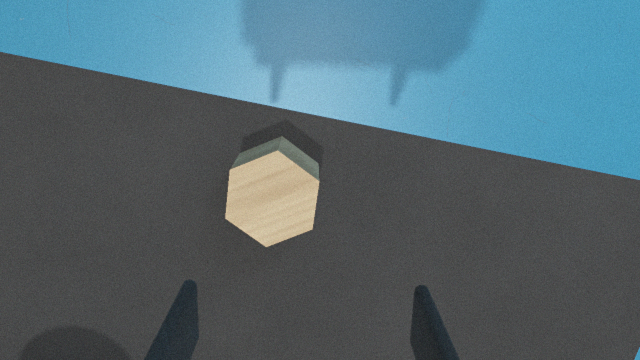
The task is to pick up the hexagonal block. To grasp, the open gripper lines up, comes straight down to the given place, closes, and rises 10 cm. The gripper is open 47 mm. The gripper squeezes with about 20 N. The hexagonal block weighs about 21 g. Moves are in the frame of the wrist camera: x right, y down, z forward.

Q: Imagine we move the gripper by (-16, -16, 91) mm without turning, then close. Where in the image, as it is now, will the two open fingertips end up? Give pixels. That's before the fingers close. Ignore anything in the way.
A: (211, 212) and (330, 215)

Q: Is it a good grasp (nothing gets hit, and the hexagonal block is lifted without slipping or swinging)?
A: No.

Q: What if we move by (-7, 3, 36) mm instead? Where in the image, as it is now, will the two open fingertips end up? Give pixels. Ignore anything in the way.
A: (203, 289) and (366, 292)

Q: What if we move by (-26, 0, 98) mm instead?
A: (190, 249) and (305, 252)
